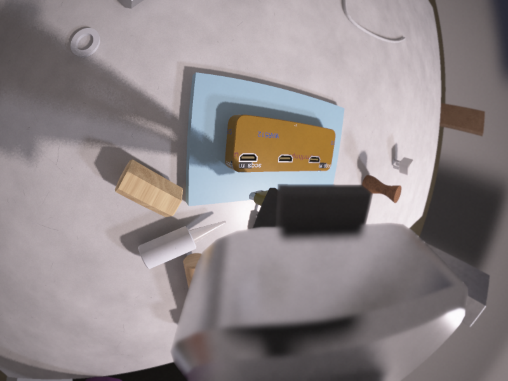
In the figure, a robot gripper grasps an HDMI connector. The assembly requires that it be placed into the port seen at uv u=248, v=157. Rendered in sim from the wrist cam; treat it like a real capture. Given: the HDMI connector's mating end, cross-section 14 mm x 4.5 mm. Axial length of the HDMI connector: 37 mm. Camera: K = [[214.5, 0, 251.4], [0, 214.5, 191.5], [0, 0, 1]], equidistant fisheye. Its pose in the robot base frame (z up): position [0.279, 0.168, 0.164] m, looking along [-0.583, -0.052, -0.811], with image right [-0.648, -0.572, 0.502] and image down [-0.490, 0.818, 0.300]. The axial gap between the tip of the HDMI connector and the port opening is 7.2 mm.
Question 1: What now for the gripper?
Swing the HDMI connector's back end 5° toward the bottom of the picture, pivoting on its leading end. Twist it 7° clockwise, as seen from its back end. Shift the HDMI connector 22.6 mm toward the top of the picture and 15.9 mm to the near side. Then push it straight in.

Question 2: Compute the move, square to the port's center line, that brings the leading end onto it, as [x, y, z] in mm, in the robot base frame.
[20.2, -18.9, 0.0]

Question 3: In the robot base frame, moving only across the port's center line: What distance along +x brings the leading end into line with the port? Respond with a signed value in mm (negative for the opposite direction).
20.2

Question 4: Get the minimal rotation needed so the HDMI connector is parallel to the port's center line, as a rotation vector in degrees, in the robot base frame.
[-5, 0, 0]

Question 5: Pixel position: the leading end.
(256, 193)

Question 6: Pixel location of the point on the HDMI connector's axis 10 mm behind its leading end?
(263, 197)

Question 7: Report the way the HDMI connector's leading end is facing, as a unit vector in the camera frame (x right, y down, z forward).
[-0.54, -0.23, 0.81]

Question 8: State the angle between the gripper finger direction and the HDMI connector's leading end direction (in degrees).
33°

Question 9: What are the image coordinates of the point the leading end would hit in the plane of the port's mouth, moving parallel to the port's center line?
(251, 191)
